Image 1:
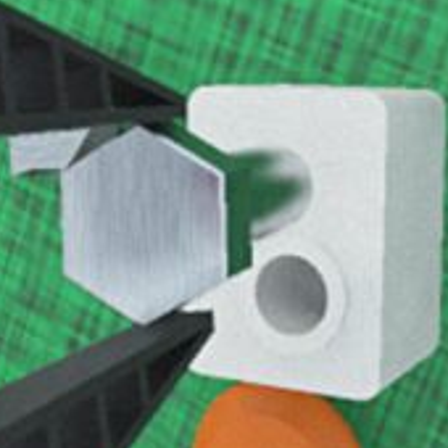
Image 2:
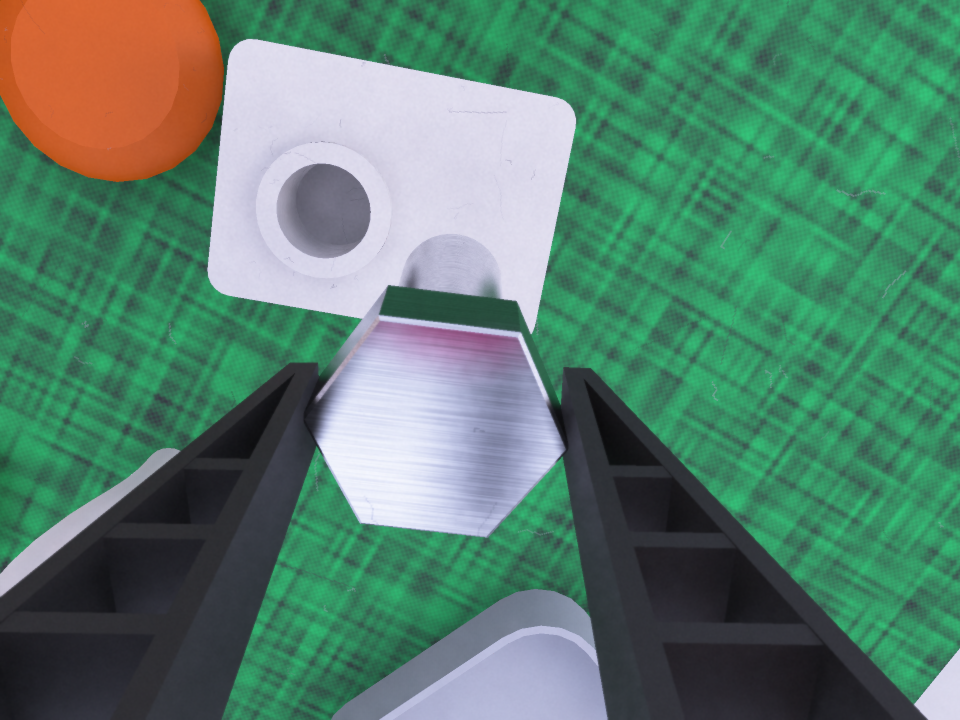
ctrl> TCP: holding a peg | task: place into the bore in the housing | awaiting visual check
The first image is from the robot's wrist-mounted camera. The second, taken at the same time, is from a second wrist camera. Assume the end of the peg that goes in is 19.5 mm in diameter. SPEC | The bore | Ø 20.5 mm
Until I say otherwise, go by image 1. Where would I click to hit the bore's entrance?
x=290, y=295

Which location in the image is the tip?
x=271, y=187

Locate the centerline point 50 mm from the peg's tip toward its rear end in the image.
x=173, y=215

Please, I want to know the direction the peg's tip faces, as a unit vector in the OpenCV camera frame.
[0.28, -0.03, 0.96]

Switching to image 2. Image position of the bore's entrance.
x=323, y=211

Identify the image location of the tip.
x=451, y=282

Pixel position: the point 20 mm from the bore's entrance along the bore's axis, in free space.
x=307, y=221

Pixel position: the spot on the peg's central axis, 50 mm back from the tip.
x=440, y=392

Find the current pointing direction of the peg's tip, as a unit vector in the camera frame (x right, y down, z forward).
[0.00, -0.39, 0.92]

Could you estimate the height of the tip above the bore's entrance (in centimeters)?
2.3 cm

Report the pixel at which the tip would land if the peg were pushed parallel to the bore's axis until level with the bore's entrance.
x=452, y=264

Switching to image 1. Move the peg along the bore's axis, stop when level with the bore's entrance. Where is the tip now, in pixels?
x=316, y=177

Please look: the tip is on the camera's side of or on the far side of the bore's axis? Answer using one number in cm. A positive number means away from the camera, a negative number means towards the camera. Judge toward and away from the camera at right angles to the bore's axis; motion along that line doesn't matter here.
-1.7

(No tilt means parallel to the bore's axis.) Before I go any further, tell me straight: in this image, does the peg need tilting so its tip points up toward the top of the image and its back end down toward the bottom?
No

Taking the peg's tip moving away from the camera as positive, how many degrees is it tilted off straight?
7.3°
